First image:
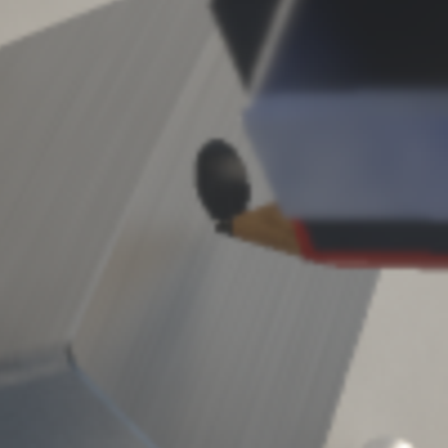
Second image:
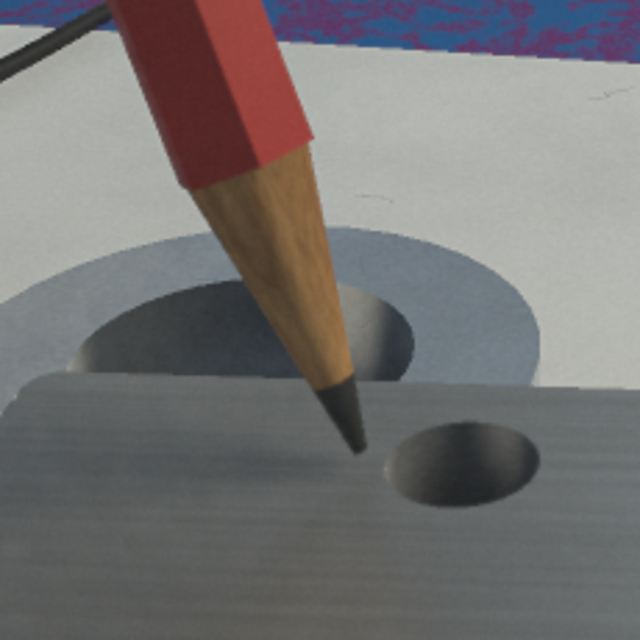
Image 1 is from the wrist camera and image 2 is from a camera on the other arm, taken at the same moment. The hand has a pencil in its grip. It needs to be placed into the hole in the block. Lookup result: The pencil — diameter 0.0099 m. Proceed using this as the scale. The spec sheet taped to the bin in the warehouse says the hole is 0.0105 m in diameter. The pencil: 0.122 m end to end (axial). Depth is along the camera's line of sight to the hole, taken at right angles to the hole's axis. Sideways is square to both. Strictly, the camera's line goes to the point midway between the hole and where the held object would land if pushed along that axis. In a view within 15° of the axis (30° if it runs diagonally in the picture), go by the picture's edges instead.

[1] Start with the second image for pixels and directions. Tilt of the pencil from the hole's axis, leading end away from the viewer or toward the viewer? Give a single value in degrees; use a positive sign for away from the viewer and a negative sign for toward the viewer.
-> -14
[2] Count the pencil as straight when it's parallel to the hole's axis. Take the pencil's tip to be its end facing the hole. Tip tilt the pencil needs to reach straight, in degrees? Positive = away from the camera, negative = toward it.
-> +14°
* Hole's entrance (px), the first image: x=223, y=182
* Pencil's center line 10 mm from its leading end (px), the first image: x=267, y=226
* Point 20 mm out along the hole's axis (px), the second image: x=457, y=195
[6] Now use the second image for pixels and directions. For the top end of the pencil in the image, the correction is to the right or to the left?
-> right
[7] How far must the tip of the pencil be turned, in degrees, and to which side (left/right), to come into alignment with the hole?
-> 19 degrees, left
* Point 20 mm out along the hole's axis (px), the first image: x=371, y=144
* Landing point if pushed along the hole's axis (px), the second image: x=361, y=467
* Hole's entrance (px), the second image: x=462, y=463
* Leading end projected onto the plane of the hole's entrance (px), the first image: x=208, y=230
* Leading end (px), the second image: x=360, y=451
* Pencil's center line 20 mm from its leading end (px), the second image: x=253, y=179
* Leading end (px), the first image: x=217, y=228
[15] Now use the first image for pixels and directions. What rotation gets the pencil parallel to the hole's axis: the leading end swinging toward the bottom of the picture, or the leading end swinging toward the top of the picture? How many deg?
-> 6° down
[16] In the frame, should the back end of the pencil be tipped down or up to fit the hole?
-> up
